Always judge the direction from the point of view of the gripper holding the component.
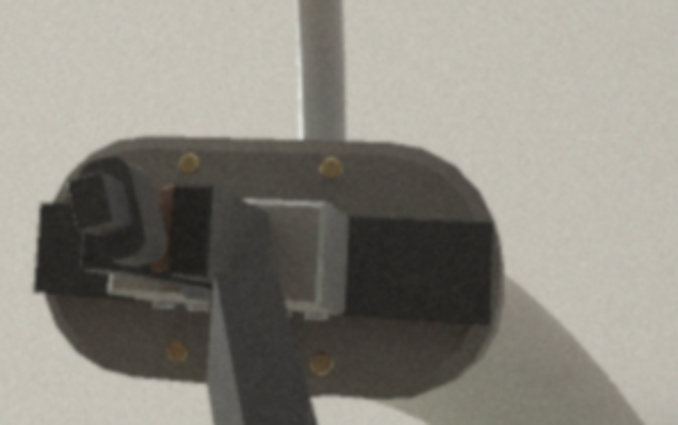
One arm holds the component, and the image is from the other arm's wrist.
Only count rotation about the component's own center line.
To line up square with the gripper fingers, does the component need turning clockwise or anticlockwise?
Anticlockwise
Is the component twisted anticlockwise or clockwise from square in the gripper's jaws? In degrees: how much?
Clockwise, 17°
